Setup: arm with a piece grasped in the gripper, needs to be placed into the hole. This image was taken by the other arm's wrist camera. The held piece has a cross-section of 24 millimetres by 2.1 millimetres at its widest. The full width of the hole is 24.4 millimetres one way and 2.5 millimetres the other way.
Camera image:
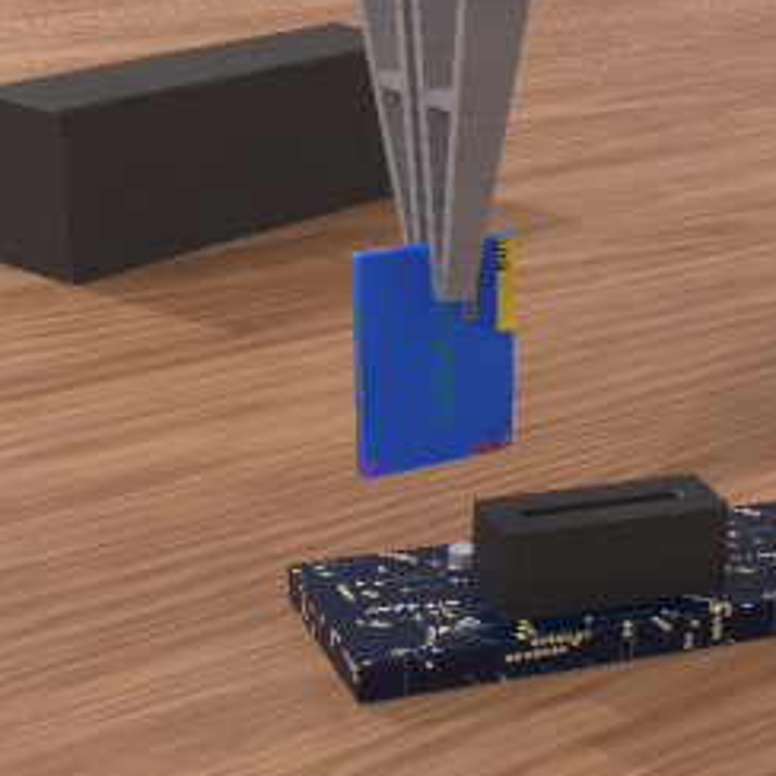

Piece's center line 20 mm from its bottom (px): (435, 327)
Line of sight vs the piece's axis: 68°
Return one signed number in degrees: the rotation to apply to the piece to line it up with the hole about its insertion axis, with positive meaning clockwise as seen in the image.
12
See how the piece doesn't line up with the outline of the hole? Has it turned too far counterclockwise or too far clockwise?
counterclockwise
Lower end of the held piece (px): (436, 461)
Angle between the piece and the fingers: 2°
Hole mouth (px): (602, 502)
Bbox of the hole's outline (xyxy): [519, 489, 682, 516]
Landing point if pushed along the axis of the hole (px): (436, 501)
